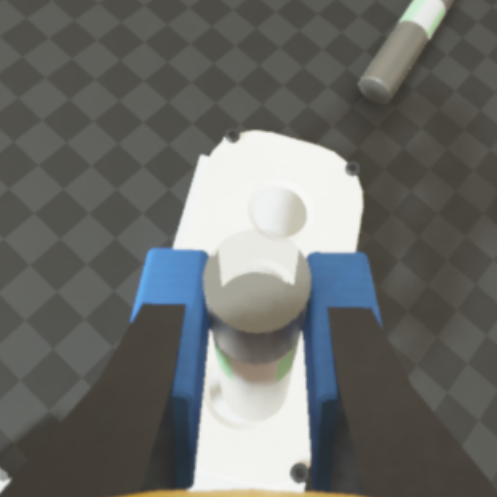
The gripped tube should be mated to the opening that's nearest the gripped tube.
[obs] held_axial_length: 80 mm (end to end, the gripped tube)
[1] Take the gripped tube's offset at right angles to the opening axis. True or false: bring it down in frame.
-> False
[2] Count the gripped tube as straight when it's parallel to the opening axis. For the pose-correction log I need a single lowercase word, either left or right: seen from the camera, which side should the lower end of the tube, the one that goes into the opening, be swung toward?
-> left
